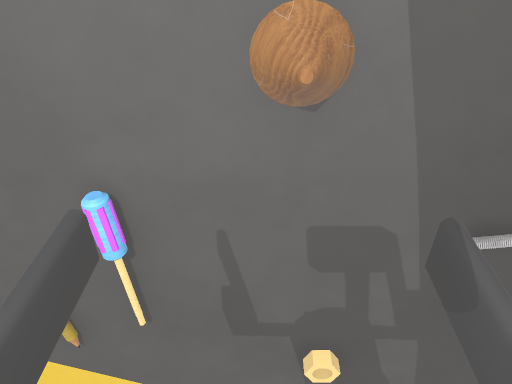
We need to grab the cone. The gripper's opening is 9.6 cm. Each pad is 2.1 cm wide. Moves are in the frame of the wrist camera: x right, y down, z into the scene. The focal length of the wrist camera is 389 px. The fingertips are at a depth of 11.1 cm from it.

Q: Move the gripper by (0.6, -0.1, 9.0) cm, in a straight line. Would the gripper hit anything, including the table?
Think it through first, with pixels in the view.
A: Path of the gripper's tip: (261, 240) to (269, 217)
Height above the table: 11.0 cm to 3.5 cm
Nothing is in the way.
Answer: No.
